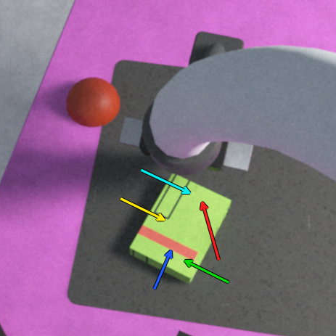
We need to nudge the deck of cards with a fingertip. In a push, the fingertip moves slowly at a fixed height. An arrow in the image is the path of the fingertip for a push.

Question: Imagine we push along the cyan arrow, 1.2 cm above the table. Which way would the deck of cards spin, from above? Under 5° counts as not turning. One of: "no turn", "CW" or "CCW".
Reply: CW
